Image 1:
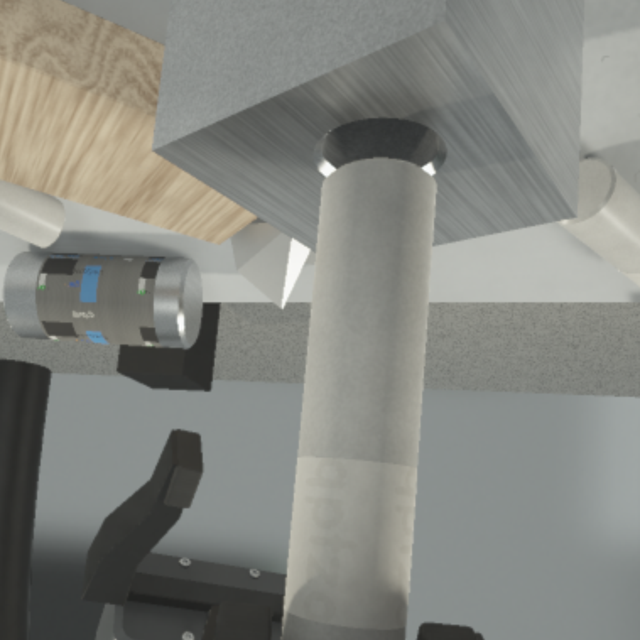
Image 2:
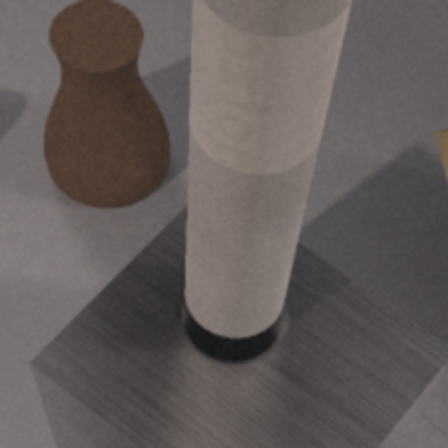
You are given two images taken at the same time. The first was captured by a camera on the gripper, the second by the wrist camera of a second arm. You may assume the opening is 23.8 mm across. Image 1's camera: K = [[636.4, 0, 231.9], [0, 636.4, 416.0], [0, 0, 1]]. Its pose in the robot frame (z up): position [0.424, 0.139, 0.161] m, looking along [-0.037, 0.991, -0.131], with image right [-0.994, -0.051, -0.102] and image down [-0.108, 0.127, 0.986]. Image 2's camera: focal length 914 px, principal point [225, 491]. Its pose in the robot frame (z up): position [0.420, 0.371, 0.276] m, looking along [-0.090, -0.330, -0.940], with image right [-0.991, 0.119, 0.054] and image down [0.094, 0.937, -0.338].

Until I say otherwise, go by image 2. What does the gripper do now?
Shift the gripped vial 0.9 mm towards the camera. Then push it straight in.
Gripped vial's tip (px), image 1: [378, 184]
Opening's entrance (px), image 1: [378, 157]
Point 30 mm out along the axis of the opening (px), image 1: [367, 296]
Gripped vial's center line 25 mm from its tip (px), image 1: [369, 302]
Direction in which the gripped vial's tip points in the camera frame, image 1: [0.10, -0.99, 0.12]
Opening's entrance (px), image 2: [232, 313]
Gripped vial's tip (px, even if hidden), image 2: [234, 295]
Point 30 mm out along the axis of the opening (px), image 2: [241, 237]
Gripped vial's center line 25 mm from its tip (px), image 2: [242, 231]
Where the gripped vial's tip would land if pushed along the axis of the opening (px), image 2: [232, 310]
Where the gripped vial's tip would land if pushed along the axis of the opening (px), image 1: [380, 154]

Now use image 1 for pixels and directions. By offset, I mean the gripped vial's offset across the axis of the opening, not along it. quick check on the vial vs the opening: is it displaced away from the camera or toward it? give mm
toward the camera, 0.8 mm
